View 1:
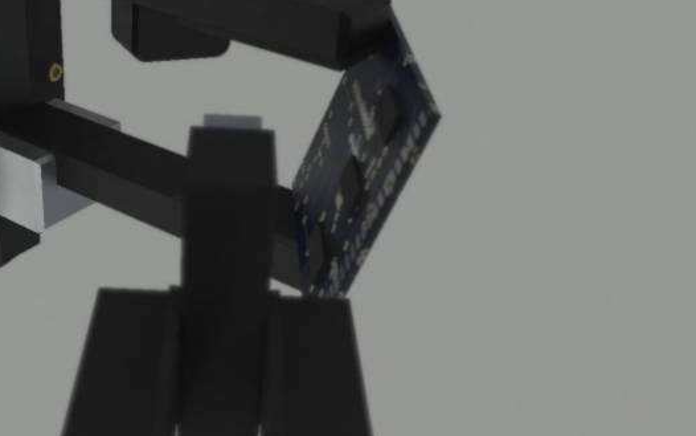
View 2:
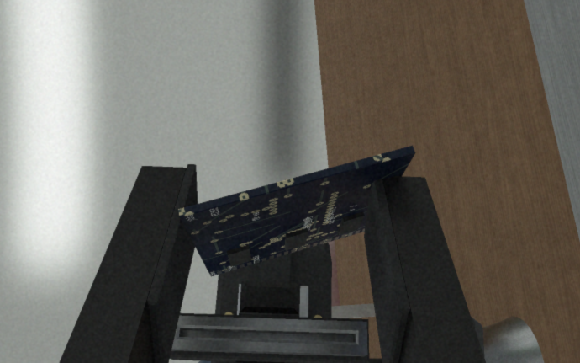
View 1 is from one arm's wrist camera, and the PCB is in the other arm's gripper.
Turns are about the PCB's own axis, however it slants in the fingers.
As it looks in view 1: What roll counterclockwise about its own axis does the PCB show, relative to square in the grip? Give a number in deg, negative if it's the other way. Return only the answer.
-18
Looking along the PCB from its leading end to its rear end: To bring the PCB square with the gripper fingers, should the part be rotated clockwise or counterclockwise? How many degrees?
counterclockwise, 18°
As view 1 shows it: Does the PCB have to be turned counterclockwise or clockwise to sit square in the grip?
counterclockwise
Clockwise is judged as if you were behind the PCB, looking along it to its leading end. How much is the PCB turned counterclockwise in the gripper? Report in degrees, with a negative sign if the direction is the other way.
18
